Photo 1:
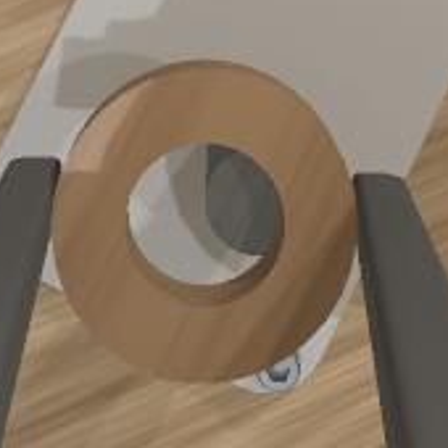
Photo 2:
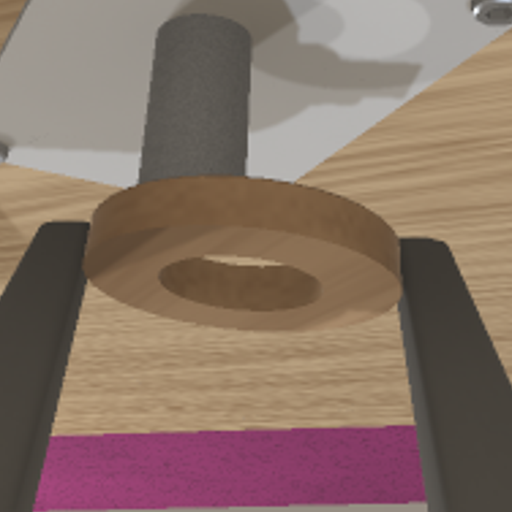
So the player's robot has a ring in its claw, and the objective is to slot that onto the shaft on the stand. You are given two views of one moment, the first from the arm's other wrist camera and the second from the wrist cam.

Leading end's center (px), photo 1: [204, 206]
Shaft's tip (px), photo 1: [257, 201]
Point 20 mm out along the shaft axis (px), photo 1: [266, 278]
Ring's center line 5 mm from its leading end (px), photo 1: [205, 224]
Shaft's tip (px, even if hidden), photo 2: [189, 214]
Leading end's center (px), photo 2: [244, 238]
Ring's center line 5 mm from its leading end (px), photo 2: [240, 285]
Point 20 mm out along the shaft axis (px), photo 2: [172, 417]
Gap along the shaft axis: 0.24 cm
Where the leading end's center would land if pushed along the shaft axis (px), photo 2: [245, 216]
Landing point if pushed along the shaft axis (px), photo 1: [204, 199]

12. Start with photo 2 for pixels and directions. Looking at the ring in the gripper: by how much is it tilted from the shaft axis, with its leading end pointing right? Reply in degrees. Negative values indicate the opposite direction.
+2

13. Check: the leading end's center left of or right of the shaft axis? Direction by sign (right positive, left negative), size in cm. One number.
+0.64

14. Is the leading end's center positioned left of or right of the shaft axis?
Right

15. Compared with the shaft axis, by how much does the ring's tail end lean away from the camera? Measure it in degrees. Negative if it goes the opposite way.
-1

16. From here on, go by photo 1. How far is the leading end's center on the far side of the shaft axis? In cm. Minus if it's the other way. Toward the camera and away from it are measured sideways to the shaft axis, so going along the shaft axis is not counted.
-0.05
